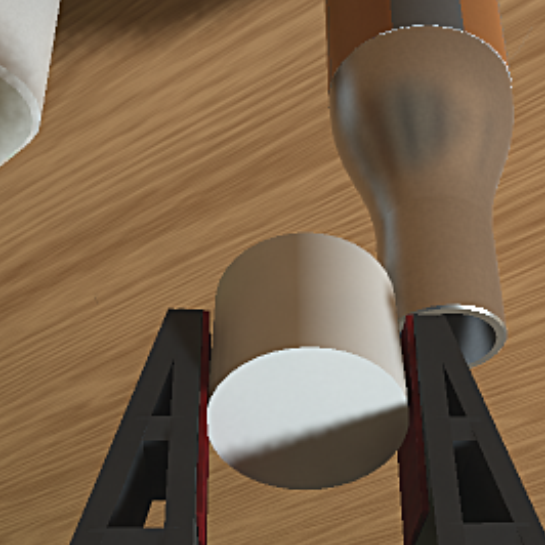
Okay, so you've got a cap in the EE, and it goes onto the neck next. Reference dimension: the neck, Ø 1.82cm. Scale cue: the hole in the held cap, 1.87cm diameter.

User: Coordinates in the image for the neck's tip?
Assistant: (445, 342)
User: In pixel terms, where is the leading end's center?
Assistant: (305, 304)
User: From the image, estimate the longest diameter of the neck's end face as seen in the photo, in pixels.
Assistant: 125 px
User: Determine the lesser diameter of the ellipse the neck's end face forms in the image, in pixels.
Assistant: 67 px
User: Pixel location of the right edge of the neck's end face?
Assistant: (507, 338)
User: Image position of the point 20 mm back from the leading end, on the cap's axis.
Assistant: (308, 416)
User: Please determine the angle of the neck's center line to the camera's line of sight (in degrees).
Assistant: 57.6°
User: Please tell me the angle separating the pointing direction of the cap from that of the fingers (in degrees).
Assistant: 17.5°
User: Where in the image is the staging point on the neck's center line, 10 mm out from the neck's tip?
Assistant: (451, 402)
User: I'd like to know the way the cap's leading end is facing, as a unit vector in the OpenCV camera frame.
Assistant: [-0.10, -0.67, 0.74]
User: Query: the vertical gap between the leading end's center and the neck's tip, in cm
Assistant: 0.44 cm
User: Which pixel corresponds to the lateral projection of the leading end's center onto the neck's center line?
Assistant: (447, 368)
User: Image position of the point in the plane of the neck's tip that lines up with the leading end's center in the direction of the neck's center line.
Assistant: (305, 276)
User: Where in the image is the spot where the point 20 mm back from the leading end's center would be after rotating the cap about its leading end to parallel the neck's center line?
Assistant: (308, 445)
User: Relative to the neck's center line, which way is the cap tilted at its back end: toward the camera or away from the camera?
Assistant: toward
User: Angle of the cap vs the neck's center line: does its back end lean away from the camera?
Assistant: no
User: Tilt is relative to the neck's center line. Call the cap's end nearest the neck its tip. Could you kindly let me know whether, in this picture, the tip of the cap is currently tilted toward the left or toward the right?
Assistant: The tip is tilted toward the left.
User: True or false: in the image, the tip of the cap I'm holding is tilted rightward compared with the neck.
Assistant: False
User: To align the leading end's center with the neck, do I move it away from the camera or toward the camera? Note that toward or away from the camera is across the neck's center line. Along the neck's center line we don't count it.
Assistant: away
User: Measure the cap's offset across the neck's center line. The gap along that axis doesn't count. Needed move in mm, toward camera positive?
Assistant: -17.9 mm
